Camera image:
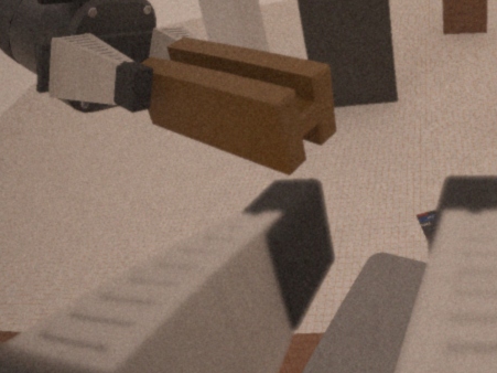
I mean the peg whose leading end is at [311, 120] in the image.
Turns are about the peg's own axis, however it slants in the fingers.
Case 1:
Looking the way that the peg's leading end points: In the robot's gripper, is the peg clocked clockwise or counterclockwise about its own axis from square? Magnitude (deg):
Clockwise, 23 degrees
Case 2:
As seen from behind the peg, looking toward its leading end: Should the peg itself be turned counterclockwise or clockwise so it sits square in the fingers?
Counterclockwise
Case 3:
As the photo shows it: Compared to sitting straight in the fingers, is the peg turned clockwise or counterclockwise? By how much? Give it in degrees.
Counterclockwise, 23 degrees
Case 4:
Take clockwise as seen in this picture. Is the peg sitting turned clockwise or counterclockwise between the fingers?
Counterclockwise
